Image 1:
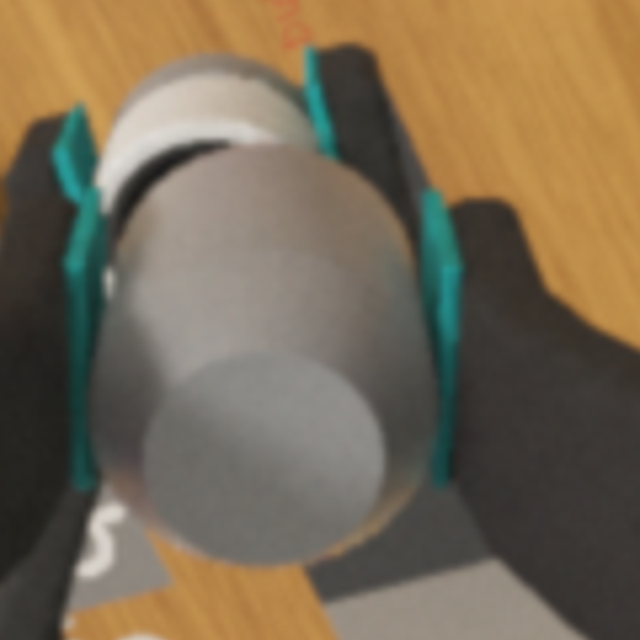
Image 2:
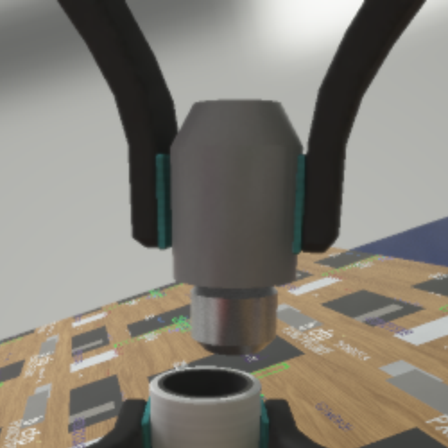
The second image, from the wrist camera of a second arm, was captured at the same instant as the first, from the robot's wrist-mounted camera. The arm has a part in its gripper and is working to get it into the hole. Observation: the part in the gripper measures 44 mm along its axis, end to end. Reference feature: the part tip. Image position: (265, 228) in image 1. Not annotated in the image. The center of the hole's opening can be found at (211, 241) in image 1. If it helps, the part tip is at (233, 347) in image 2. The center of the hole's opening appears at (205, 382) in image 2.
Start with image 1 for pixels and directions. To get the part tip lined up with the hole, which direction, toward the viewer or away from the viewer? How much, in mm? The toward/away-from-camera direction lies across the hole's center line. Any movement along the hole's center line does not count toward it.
4.0 mm away
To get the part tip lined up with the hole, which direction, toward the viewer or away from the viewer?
away
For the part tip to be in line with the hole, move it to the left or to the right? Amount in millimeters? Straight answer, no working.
4.6 mm left
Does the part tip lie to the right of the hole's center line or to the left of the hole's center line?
right
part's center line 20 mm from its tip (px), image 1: (264, 317)
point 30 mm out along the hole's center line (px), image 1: (200, 380)
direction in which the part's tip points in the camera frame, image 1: [-0.04, -0.37, 0.93]
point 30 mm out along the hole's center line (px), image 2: (205, 228)
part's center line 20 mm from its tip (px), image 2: (234, 245)
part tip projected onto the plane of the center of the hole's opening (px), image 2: (232, 378)
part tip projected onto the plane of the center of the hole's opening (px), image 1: (265, 202)
